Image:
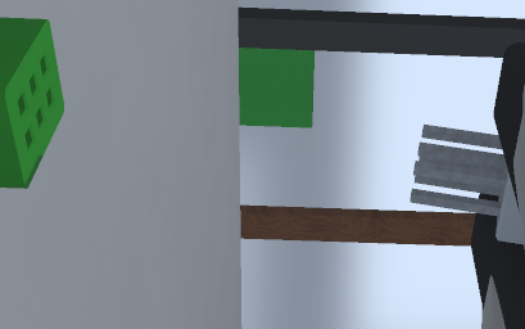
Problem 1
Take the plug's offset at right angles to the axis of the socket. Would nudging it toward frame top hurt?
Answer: No

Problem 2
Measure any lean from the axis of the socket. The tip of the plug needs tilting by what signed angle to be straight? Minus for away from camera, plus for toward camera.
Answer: +9.3°

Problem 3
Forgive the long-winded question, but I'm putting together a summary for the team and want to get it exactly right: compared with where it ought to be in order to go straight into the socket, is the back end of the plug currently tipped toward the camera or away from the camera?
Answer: Toward

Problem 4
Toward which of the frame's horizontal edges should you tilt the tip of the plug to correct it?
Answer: Toward the bottom edge

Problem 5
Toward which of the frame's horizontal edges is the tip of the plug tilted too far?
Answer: Toward the top edge

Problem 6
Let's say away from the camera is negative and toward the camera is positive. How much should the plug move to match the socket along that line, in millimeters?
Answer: +10 mm

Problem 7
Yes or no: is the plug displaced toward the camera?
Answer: No

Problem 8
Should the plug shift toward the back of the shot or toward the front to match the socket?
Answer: Toward the front
